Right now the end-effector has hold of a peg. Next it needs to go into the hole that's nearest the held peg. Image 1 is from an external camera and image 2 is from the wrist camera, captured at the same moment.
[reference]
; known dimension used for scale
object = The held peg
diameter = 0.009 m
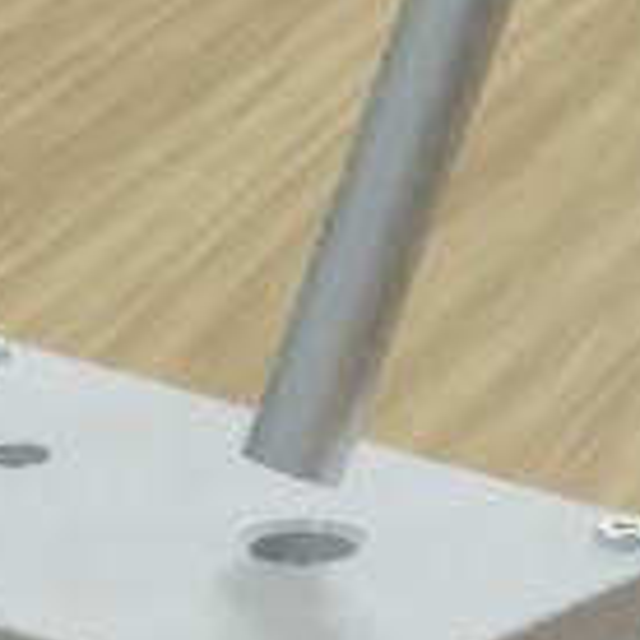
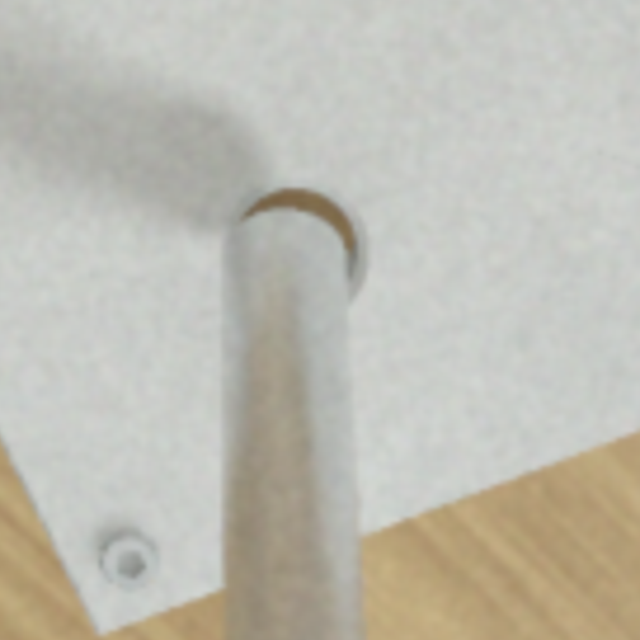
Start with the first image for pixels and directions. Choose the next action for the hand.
Swing the peg's back end 20° left and 12° toward the camera, pivoting on its tip. Move the peg 1.0 mm right and 1.4 mm away from the camera. Then guide it straight in.
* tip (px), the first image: [290, 469]
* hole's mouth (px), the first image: [303, 541]
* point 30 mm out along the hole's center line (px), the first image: [299, 210]
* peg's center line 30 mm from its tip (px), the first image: [408, 141]
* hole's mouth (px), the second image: [295, 254]
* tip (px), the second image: [283, 261]
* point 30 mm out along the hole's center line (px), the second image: [294, 386]
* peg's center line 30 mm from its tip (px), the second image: [292, 566]
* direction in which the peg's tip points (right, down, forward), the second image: [-0.02, -0.81, 0.58]
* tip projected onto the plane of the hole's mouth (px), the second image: [283, 233]
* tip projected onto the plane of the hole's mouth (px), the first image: [291, 547]

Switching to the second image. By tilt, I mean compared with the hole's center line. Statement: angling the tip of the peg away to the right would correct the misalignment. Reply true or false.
true

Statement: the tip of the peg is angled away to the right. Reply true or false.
false
